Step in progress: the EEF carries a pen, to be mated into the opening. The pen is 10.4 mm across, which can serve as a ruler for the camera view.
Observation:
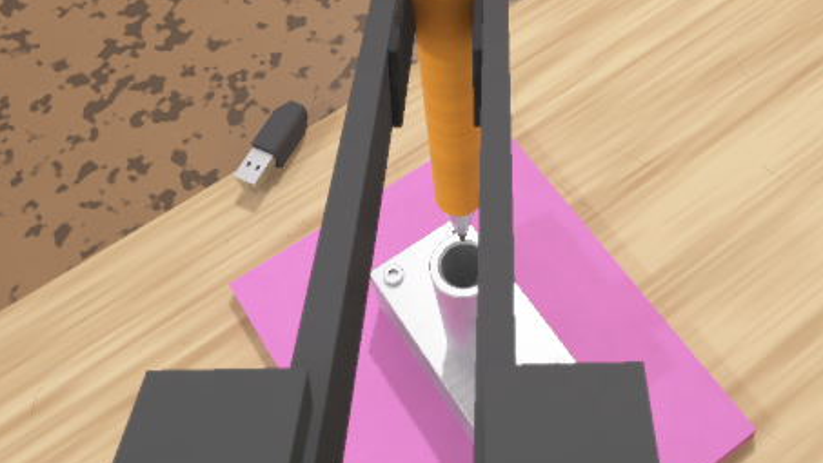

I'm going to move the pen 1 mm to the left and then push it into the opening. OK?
Not yet. Swing the pen's rear end 3 degrees to the left, pivoting on its bottom. Then make that move, and slide it straight in.
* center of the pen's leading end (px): [462, 239]
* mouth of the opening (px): [464, 264]
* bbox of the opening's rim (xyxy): [440, 242, 487, 286]
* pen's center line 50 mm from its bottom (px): [453, 127]
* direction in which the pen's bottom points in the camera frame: [-0.02, 0.57, 0.82]
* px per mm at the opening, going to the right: 4.2
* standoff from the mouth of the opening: 13 mm
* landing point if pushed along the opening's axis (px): [467, 263]
